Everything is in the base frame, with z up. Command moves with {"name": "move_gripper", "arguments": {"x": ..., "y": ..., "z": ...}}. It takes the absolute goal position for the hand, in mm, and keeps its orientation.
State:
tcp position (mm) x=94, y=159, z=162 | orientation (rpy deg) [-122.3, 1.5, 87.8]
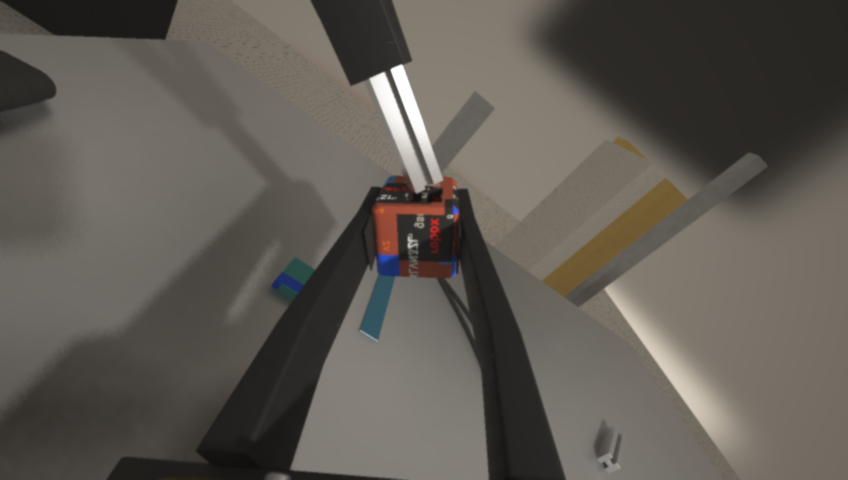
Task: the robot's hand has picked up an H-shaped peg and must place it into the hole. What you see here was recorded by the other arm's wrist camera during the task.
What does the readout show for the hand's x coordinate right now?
94
